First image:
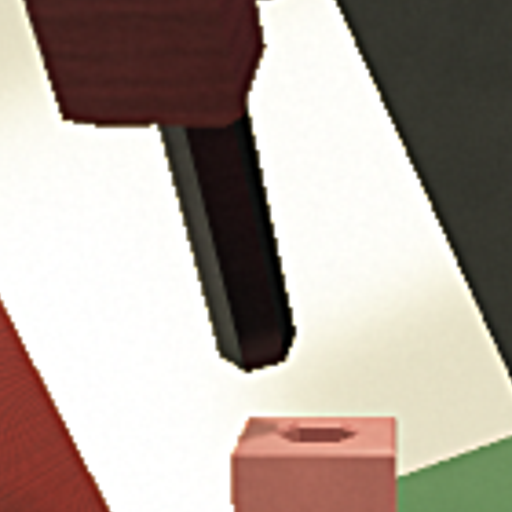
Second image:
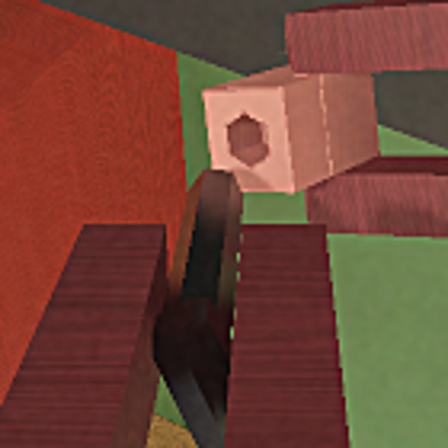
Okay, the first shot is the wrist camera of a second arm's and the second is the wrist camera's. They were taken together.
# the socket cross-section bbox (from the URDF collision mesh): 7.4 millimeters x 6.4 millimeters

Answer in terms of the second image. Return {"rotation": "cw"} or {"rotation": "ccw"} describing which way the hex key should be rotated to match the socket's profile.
{"rotation": "cw"}

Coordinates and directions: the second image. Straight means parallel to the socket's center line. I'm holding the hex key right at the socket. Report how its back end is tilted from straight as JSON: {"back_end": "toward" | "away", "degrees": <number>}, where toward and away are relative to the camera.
{"back_end": "toward", "degrees": 29.6}

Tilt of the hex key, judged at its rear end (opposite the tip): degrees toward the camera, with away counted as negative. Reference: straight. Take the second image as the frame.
29.6°

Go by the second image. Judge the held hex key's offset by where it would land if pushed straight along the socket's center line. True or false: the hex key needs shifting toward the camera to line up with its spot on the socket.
True

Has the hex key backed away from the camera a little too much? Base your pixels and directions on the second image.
Yes

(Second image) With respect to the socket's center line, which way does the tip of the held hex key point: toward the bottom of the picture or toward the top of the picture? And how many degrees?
up, 14.9°

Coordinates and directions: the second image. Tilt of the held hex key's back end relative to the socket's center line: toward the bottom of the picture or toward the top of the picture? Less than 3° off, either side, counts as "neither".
down
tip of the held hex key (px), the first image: [258, 348]
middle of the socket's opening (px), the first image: [317, 431]
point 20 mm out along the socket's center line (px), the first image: [314, 199]
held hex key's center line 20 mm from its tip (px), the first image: [213, 157]
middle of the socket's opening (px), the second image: [246, 141]
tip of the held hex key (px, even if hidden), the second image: [216, 191]
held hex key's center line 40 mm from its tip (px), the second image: [196, 322]
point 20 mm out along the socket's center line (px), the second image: [150, 175]
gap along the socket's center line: 7 mm
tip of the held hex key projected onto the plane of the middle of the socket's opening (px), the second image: [248, 178]
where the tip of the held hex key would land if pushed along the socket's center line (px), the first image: [260, 430]

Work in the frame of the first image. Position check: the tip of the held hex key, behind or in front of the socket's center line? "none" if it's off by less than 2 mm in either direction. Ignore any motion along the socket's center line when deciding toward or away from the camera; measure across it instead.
none
